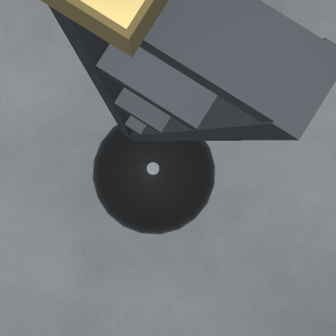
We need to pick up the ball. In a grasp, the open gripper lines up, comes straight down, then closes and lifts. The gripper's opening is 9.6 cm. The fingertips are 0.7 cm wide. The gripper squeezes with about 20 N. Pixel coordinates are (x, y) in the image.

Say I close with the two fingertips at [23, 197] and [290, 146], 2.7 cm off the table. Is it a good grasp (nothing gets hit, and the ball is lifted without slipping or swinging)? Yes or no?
Yes
